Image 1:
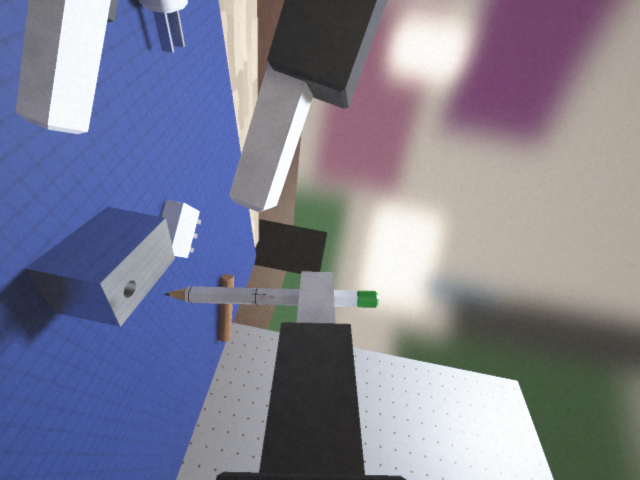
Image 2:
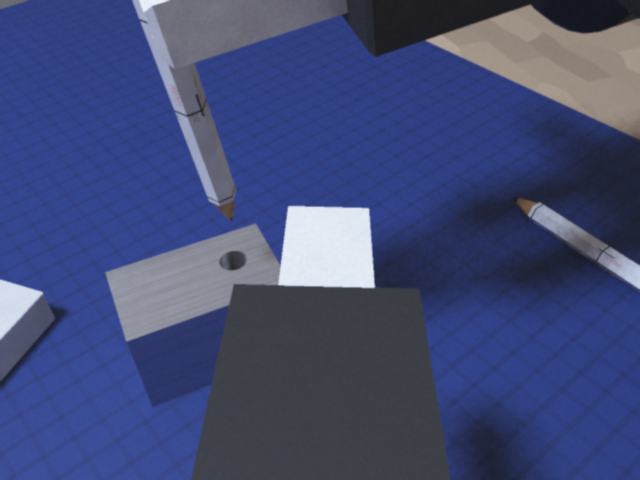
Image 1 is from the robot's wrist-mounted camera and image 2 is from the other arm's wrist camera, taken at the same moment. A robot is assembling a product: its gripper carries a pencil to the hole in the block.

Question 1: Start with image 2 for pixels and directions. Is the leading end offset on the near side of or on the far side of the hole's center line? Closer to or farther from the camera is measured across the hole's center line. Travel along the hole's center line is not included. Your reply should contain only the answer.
Near side

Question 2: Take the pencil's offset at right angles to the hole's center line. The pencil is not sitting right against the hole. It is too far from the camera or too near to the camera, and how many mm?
Too near to the camera, by 3 mm.

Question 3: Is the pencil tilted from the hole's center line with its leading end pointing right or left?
Right

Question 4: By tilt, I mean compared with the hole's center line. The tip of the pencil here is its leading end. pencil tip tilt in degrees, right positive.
6.1

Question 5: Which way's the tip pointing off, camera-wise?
Away from the camera.

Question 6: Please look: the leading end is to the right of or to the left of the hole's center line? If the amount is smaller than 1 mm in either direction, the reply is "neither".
Right
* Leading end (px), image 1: (164, 294)
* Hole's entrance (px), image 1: (130, 289)
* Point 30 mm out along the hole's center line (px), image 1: (193, 302)
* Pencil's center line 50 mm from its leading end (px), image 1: (276, 296)
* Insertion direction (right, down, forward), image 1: [-0.98, -0.19, 0.03]
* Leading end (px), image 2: (231, 220)
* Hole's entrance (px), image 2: (233, 260)
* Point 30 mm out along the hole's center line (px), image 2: (217, 180)
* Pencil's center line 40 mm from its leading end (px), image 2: (192, 109)
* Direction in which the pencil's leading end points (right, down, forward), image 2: [0.11, 0.61, 0.79]
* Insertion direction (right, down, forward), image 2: [0.04, 0.72, 0.69]
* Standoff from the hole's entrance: 18 mm
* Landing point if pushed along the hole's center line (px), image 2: (240, 266)
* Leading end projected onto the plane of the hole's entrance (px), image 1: (126, 286)

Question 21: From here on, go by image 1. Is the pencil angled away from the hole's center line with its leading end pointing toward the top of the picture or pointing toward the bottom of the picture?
Down
